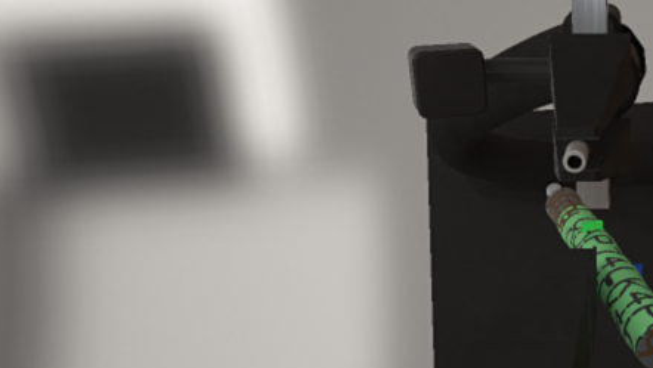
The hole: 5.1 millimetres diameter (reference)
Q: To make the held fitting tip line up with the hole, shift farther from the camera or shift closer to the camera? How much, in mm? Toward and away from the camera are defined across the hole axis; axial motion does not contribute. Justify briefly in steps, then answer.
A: Tip at [553, 190], hole at [574, 162]
Gap along the axis ≈ 28.1 mm
Pushed straight in, it lands at [564, 158]
Its miss has a component of 0.4 px closer to the camera
Scale that way ≈ 2.87 px/mm
Offset = 0.4 / 2.87 = 0.1 mm
Final answer: farther, 0.1 mm
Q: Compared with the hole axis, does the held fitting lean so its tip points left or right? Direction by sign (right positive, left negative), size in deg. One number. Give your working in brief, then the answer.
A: Tip at [553, 190]
50 mm back along its center line: [608, 269]
If it were straight, that would be at [525, 278]
The difference has a component of 77.3 px right
At about 4.7 px/mm, that's 77.3 / 4.7 = 16.4 mm
Its back end leans asin(16.4 / 50) = 19° that way, so its tip points left
Final answer: -19
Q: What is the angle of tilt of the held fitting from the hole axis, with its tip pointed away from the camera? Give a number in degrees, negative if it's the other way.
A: 7
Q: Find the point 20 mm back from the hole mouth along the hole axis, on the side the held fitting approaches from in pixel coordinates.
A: [568, 184]
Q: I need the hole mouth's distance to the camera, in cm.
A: 20.7 cm
